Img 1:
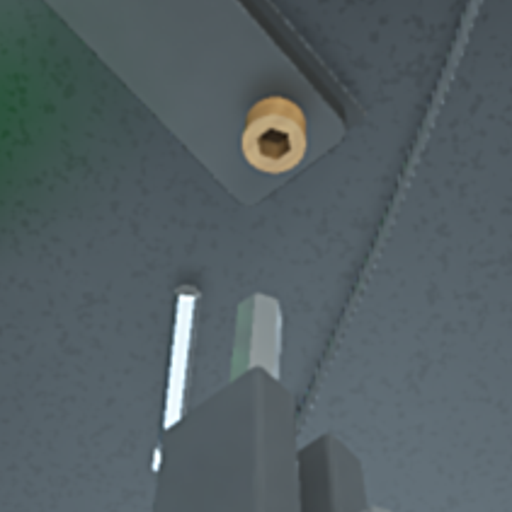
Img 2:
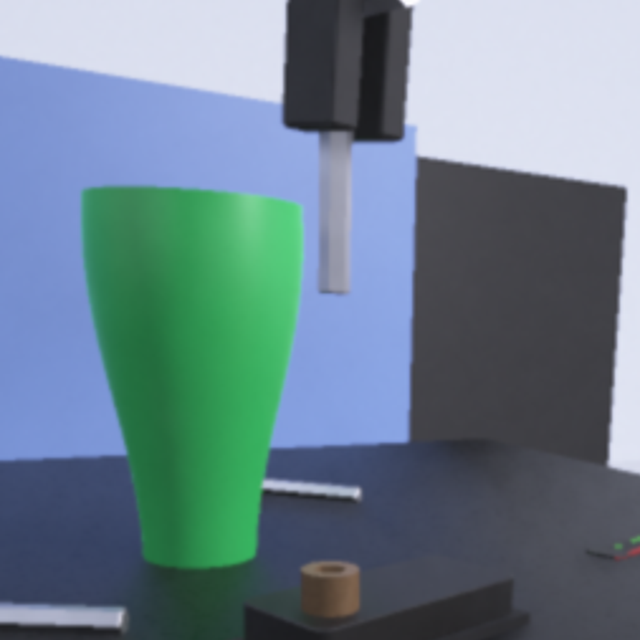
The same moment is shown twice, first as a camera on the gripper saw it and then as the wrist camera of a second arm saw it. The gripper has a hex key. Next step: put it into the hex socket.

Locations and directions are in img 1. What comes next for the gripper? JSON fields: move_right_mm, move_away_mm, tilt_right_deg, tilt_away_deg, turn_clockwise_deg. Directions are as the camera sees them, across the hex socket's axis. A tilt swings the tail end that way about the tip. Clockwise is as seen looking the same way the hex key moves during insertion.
{"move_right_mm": 0.1, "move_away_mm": 0.1, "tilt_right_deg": 0, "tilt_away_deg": 0, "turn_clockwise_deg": 0}
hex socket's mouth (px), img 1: [273, 144]
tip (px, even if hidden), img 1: [260, 309]
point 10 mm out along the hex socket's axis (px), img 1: [272, 162]
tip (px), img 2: [334, 293]
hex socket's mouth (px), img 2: [330, 569]
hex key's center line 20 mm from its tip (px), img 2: [335, 209]
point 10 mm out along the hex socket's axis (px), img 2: [330, 531]
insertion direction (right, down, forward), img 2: [-0.04, 0.98, 0.19]
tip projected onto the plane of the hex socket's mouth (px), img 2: [330, 568]
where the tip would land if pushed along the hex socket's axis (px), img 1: [273, 143]
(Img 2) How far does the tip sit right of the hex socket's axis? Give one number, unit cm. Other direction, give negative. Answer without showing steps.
0.01
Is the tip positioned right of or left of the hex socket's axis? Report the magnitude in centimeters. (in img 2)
0.01 cm right
